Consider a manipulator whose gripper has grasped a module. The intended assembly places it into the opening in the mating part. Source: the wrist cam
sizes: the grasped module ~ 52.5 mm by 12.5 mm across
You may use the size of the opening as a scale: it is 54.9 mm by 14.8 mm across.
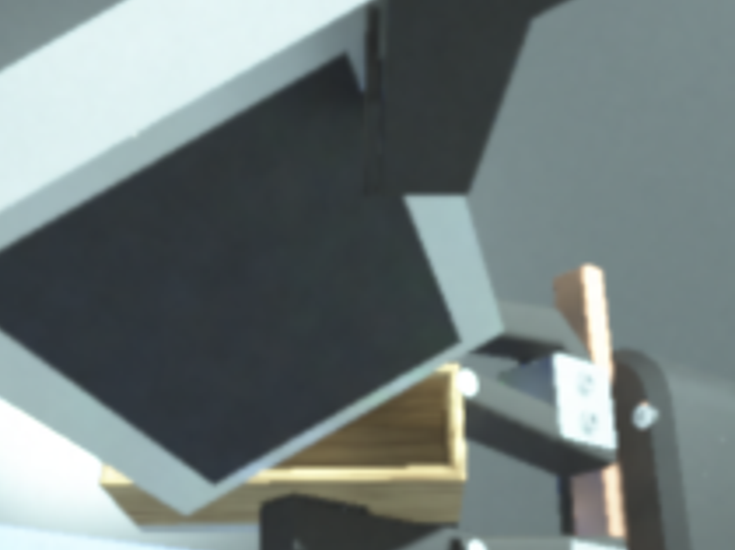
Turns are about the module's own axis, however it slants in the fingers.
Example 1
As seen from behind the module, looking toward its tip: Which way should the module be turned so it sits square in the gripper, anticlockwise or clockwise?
Clockwise
